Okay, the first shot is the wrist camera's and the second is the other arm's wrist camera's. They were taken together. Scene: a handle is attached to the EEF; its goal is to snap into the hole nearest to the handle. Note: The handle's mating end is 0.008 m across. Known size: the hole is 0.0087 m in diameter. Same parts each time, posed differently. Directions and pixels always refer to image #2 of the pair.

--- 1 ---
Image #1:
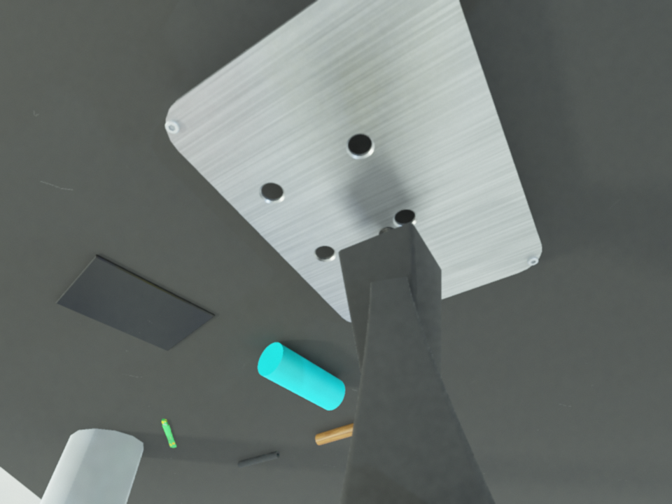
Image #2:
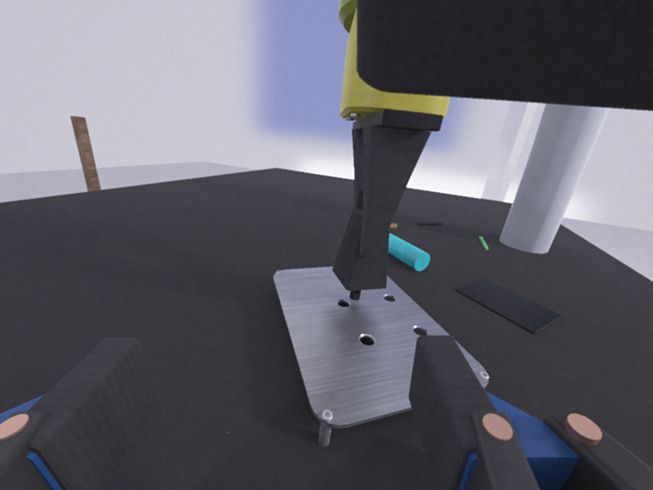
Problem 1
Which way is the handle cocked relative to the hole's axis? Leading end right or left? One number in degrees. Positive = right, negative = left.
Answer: -2
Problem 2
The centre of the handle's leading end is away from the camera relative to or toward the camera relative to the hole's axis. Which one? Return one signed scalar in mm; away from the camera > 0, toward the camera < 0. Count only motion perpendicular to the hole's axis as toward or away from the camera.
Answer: 4.8
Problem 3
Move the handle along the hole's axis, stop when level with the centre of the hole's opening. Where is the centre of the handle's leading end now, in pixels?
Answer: (353, 301)

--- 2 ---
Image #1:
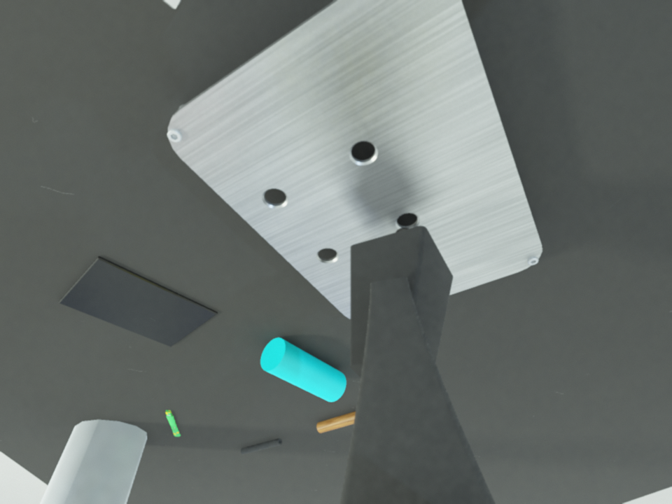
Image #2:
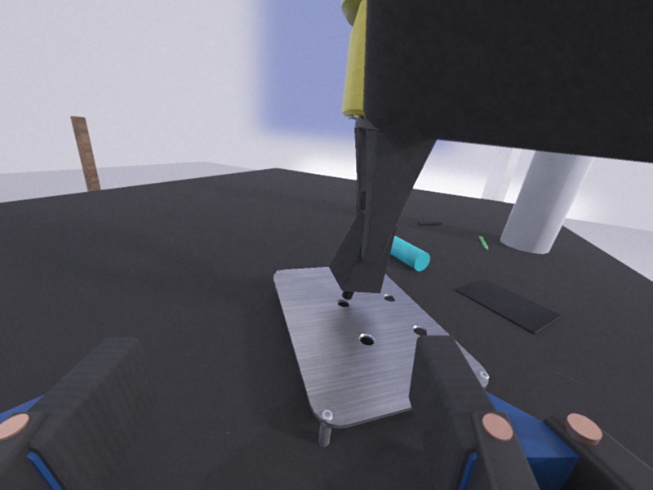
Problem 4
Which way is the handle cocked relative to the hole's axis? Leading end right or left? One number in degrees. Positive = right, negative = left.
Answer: -12
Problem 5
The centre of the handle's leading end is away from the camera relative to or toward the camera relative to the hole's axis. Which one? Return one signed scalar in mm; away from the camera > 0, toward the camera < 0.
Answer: 3.3
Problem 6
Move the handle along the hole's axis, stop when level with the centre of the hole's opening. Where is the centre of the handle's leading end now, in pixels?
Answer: (346, 301)

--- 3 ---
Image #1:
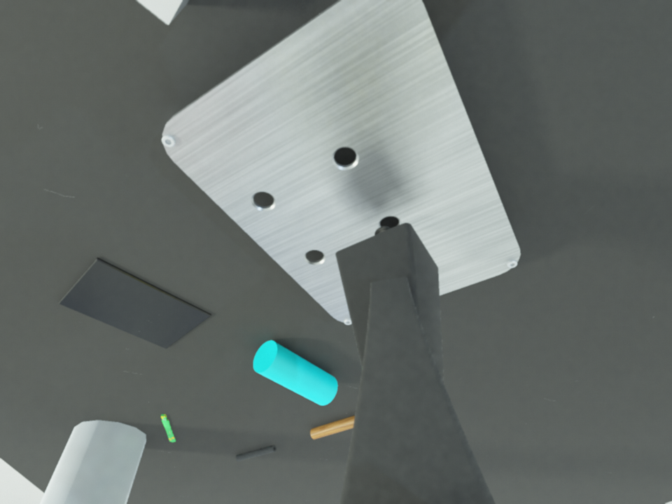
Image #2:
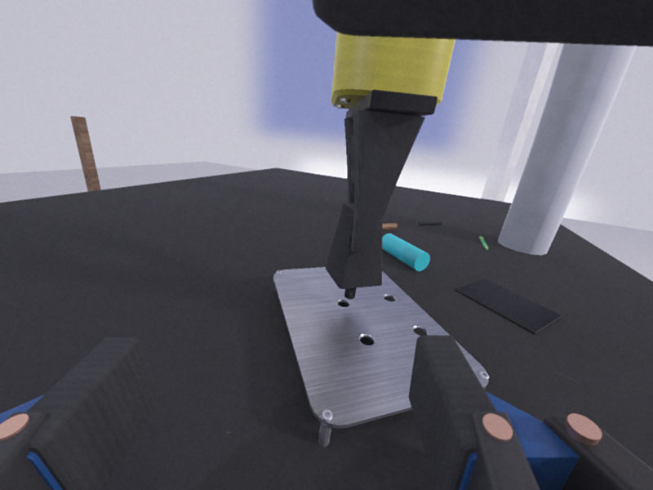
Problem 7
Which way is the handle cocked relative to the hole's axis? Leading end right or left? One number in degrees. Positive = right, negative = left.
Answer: 0
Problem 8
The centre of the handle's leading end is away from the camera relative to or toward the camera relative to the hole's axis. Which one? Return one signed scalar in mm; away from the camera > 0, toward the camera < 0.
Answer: -3.3
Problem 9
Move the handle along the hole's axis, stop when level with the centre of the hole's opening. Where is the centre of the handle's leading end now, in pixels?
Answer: (348, 306)

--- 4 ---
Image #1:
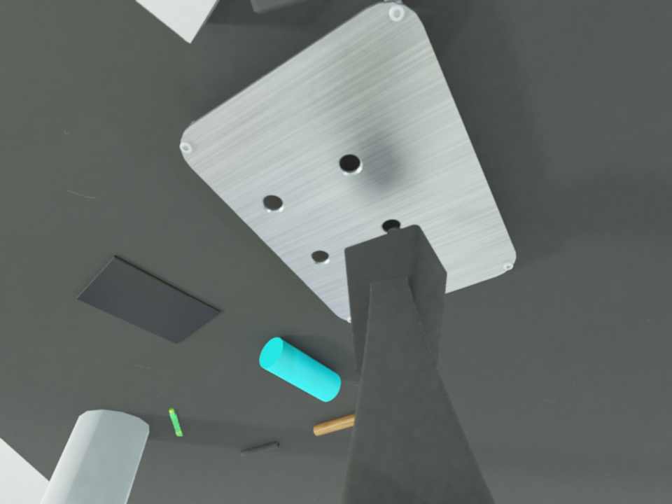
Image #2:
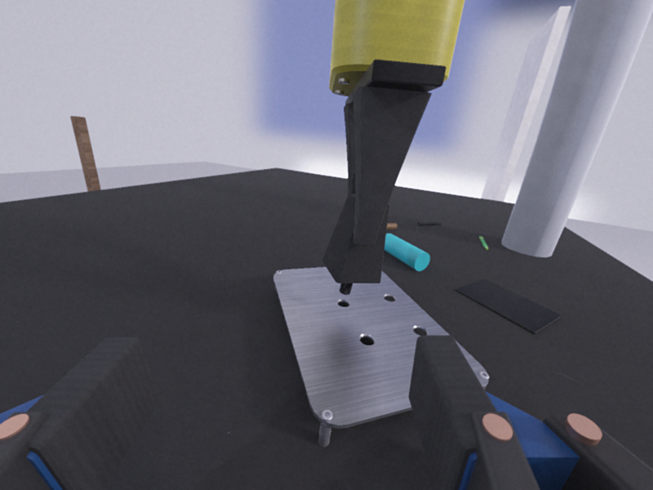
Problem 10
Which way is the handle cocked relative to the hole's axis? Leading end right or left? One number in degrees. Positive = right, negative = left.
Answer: -6
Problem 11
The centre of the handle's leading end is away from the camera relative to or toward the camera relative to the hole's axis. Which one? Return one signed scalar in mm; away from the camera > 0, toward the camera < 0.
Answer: -10.3
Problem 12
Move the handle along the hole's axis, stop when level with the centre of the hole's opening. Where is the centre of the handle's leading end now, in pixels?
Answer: (342, 311)

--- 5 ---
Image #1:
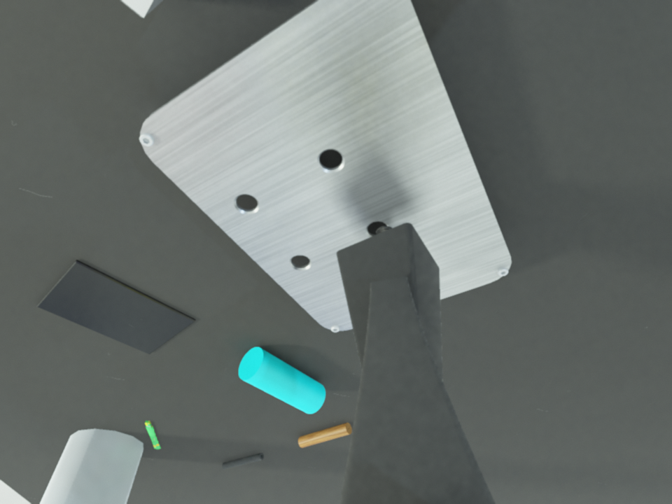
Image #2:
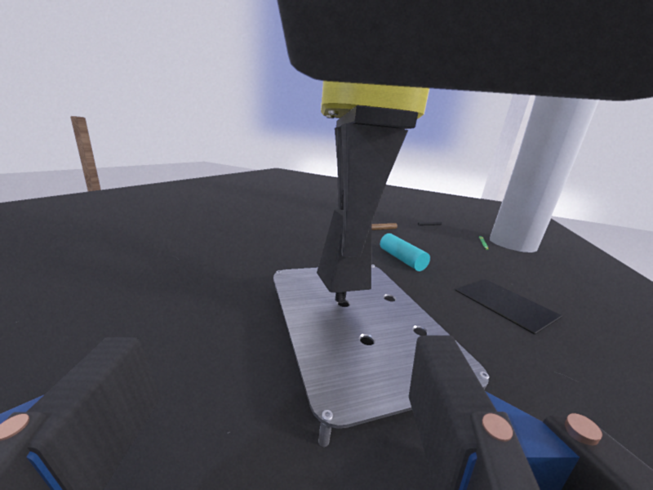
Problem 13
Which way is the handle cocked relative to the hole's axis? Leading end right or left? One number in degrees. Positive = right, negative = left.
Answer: -1
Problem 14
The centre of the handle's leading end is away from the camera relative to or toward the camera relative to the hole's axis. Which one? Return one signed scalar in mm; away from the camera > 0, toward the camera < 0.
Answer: -1.2
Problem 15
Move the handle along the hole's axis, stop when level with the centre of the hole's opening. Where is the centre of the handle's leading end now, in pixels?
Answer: (339, 303)

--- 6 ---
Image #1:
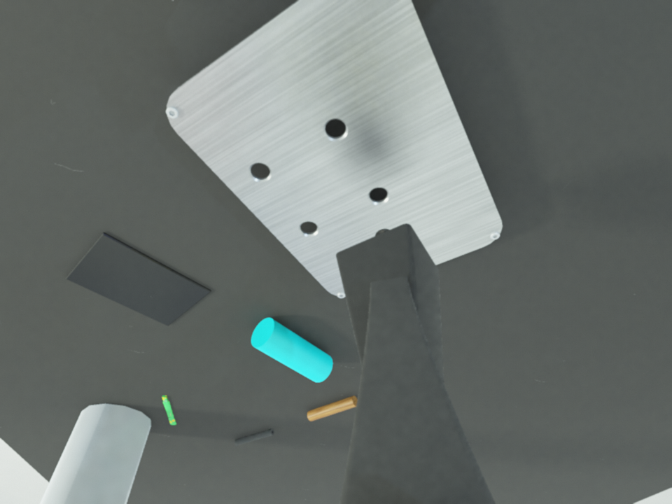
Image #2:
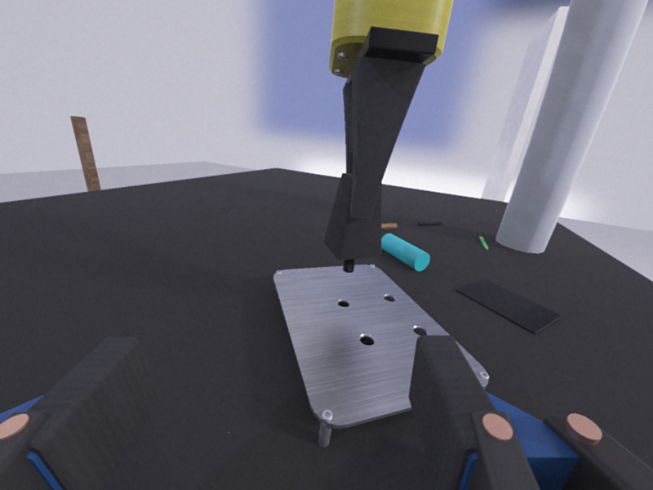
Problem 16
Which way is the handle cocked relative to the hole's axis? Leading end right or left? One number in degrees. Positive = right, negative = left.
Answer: 0
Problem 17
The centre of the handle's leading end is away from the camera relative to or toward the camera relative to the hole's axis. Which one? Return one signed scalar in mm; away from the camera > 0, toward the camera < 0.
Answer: 0.0
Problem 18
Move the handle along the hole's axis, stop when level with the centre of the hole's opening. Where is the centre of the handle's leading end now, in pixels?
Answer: (343, 303)
